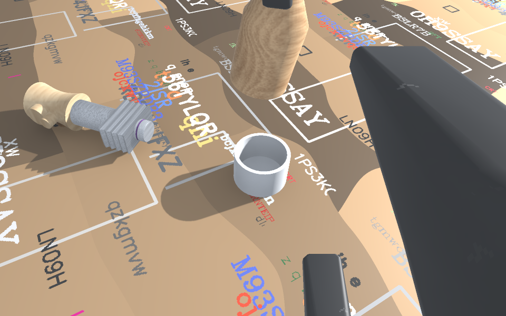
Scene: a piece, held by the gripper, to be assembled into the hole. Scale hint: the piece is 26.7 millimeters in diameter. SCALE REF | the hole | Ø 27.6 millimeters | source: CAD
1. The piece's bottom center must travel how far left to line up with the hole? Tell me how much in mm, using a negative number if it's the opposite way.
-5.6
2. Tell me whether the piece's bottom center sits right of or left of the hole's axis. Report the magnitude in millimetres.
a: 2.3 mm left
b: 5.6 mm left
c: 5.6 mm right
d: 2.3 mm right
b
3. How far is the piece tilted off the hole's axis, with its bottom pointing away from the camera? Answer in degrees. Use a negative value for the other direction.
2
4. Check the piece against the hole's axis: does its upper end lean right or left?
right
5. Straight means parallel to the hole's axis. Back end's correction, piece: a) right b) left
b
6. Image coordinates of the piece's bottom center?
(258, 80)
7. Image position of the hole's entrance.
(262, 152)
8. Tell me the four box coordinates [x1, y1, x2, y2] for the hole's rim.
[237, 135, 287, 171]
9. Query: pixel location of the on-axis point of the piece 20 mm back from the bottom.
(269, 43)
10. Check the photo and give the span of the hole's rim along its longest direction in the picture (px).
49
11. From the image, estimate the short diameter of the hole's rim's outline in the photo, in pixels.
36
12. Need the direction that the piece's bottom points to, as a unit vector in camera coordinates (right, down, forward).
[-0.22, 0.63, 0.75]
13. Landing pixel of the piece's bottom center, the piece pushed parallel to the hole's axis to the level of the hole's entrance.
(252, 152)
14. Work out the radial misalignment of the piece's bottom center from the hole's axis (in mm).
5.6
